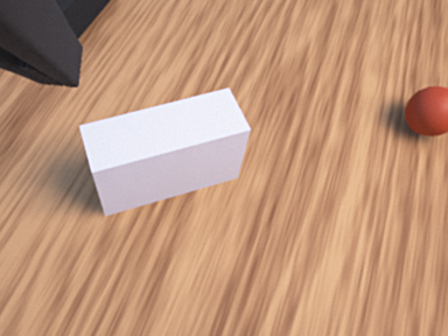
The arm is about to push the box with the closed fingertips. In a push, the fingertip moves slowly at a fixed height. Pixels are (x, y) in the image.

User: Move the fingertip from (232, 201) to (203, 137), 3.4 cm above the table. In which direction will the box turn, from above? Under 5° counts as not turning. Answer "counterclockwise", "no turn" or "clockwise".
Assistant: counterclockwise
